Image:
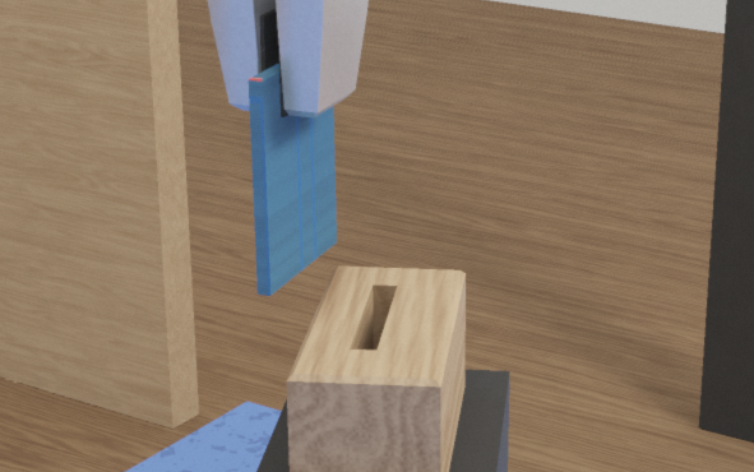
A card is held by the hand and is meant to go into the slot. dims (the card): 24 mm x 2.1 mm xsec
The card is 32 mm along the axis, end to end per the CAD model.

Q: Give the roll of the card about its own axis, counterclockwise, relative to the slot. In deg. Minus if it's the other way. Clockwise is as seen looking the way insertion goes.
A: -15
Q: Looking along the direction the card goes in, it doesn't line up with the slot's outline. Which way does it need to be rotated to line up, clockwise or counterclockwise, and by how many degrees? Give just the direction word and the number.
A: counterclockwise 15
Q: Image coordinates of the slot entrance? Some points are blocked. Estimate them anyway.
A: (374, 316)
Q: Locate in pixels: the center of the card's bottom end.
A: (298, 268)
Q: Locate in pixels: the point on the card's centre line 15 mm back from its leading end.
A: (295, 172)
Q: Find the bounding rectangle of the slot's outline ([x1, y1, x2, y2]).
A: [349, 284, 397, 350]
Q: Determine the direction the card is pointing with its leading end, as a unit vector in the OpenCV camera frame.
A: [-0.02, 0.93, 0.37]
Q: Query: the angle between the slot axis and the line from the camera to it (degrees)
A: 68
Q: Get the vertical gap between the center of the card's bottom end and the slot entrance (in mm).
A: 7.7
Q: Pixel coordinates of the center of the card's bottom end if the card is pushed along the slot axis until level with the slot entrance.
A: (300, 315)
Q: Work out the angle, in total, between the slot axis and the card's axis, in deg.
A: 0
